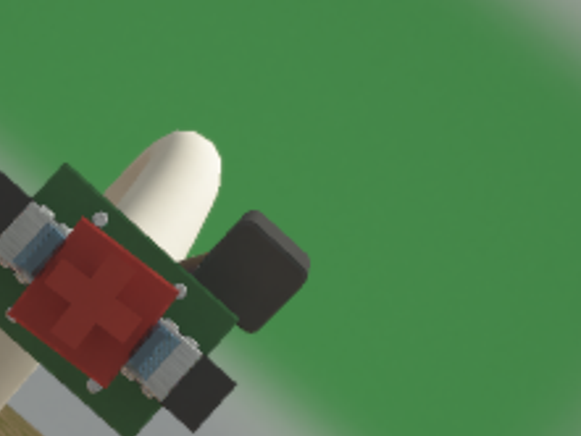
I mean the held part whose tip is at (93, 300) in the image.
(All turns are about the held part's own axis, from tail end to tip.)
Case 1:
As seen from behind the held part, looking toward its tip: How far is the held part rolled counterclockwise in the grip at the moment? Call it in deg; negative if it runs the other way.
-5
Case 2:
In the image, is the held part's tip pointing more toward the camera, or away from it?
Toward
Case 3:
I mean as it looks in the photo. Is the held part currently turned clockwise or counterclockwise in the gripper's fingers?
Counterclockwise
